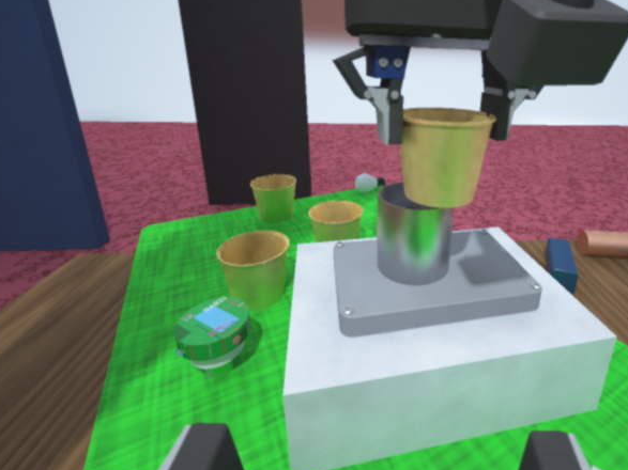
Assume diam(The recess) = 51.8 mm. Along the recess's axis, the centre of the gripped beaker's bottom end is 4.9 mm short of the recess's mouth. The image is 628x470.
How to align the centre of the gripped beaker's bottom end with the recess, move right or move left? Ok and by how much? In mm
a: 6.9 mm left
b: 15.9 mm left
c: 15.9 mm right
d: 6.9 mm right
b
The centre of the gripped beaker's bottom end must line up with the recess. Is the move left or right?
Left
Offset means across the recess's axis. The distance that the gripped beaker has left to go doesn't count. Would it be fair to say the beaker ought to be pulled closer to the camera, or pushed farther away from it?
pushed
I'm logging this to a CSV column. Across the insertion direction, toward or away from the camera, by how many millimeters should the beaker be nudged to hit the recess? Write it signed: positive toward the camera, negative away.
-8.8
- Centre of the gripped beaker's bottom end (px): [438, 193]
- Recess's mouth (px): [416, 194]
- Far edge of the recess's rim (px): [417, 182]
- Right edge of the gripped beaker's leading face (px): [473, 195]
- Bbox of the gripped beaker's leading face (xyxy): [404, 182, 473, 207]
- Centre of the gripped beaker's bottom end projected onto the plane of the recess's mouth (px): [438, 200]
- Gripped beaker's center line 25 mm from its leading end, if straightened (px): [441, 158]
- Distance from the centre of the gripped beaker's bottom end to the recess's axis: 18.2 mm
